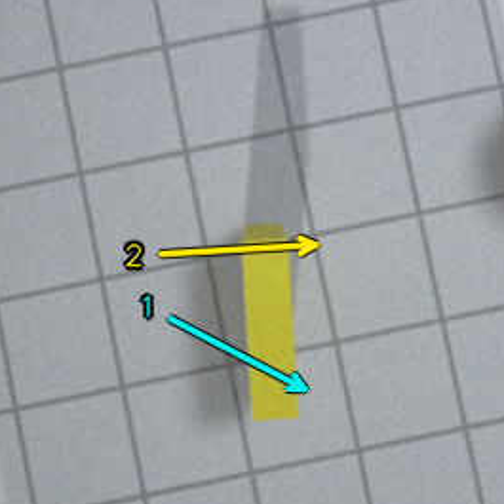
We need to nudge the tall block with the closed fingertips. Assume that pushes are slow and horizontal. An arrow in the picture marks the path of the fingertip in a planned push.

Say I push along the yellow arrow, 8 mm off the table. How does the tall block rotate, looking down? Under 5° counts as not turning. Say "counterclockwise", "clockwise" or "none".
clockwise
